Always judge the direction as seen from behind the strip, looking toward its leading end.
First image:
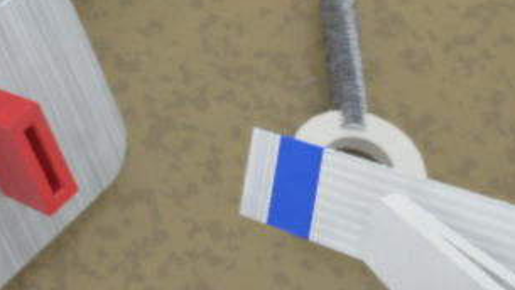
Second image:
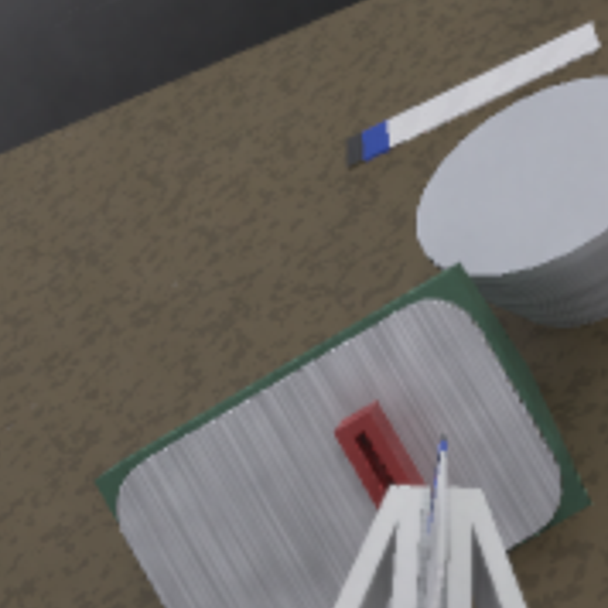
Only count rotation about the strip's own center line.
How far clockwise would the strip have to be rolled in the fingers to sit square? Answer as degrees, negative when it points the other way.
-6
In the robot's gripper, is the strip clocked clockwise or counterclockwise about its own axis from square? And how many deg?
clockwise, 6 degrees
